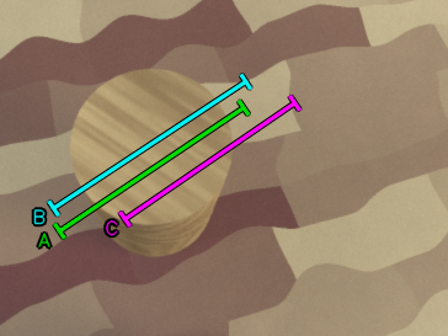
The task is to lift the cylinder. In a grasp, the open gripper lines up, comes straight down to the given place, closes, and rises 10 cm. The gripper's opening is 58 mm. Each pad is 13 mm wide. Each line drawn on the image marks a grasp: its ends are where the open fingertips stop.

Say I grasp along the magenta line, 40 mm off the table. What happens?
A finger hits the cylinder on the way in.
